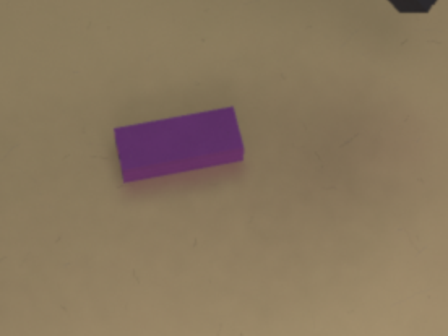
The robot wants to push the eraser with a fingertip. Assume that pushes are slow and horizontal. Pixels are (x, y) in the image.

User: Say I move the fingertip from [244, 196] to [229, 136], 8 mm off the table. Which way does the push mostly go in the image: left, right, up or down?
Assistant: up

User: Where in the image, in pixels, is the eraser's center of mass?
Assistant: [178, 144]

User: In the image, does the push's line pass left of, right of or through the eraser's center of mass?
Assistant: Right of it

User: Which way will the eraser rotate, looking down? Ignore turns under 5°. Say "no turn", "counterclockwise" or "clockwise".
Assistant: counterclockwise
